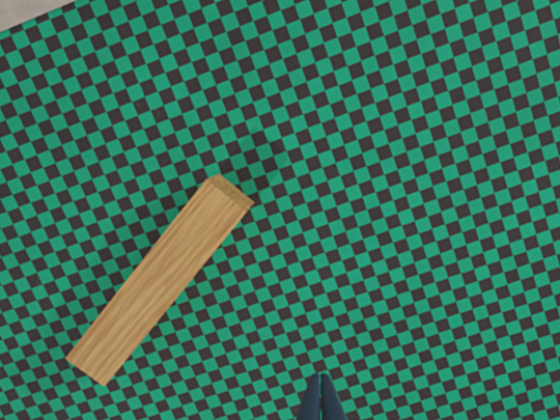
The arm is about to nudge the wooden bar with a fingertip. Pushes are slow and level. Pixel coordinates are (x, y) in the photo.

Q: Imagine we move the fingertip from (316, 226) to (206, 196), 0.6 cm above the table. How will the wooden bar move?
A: It slides, and turns counterclockwise by about 20° (seen from above).
